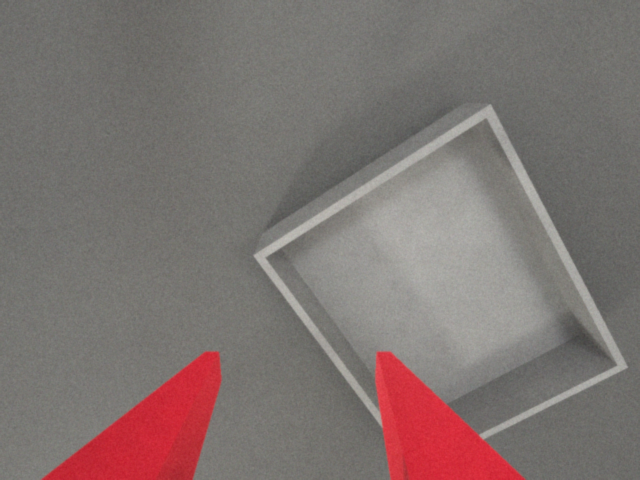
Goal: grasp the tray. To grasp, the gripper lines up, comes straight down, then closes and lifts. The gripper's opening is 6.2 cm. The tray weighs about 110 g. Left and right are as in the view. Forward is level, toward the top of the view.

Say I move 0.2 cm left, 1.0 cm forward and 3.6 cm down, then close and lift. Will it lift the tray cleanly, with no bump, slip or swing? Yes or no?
No
